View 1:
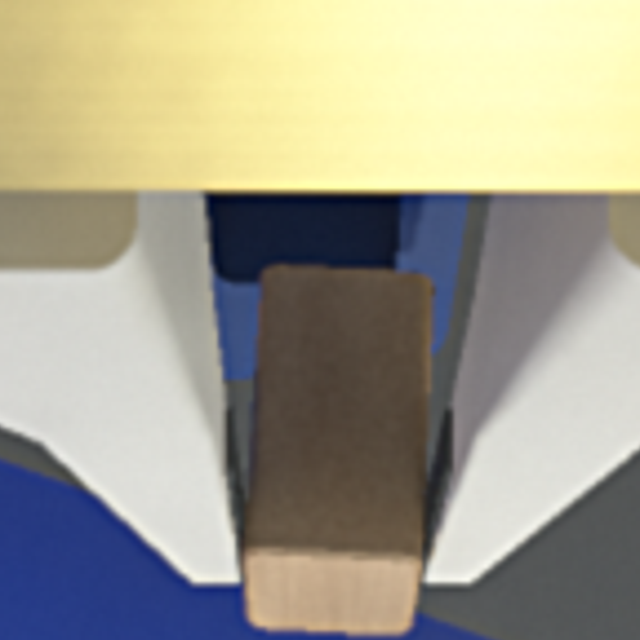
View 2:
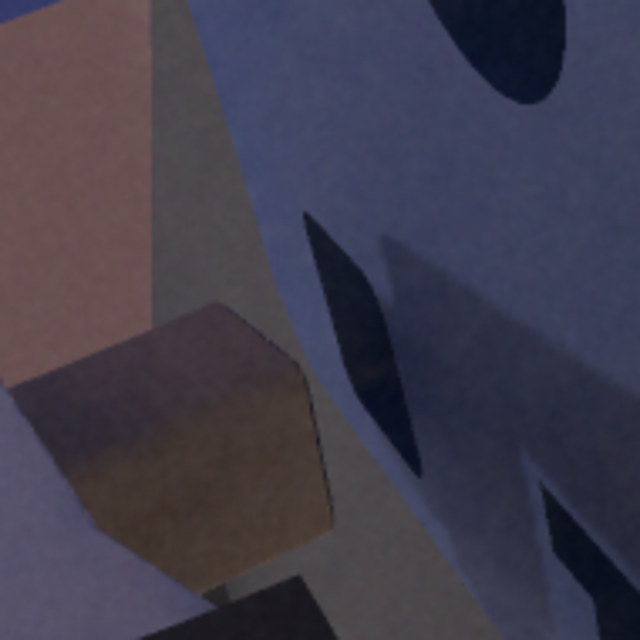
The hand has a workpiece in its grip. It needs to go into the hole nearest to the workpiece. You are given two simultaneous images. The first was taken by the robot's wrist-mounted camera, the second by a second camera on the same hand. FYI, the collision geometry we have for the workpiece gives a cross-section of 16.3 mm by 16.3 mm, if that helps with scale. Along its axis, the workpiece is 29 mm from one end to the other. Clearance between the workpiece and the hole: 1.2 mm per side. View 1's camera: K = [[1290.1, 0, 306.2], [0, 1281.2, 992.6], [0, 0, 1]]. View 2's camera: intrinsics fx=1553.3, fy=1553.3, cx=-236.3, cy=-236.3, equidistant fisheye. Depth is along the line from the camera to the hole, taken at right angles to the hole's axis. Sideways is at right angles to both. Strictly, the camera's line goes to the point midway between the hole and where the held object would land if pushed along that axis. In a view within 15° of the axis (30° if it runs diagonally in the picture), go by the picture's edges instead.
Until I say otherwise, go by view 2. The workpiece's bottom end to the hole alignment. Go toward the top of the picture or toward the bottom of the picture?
Up
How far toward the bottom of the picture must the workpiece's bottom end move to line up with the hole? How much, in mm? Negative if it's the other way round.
-2.5
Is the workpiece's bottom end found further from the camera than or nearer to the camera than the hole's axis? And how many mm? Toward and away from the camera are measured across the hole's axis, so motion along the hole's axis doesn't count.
3.7 mm further
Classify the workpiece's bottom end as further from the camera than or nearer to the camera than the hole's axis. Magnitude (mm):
3.7 mm further
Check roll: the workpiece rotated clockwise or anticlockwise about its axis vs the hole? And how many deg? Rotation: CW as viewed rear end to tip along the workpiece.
2° clockwise
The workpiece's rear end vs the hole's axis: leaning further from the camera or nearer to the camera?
Nearer
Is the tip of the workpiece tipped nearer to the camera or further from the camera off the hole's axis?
Further
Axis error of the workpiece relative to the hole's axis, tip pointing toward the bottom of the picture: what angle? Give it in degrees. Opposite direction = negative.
-3
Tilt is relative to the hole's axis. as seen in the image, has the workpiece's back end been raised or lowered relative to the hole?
it's been lowered.
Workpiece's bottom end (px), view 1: (345, 323)
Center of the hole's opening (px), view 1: (303, 234)
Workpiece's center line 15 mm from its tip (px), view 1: (337, 463)
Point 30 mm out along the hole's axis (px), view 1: (303, 546)
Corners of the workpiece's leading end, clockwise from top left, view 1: (265, 263), (431, 272), (416, 375), (269, 367)
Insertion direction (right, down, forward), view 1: [0.00, -1.00, -0.03]
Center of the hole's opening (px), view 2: (362, 342)
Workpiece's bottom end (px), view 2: (277, 412)
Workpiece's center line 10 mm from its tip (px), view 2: (163, 464)
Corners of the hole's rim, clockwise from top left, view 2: (297, 200), (375, 285), (428, 493), (350, 389)
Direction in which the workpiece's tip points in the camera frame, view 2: [0.94, -0.30, 0.14]
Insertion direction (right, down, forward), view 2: [0.94, -0.35, -0.04]
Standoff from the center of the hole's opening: 7.6 mm
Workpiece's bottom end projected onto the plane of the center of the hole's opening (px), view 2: (365, 375)
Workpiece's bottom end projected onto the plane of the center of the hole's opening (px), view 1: (345, 244)
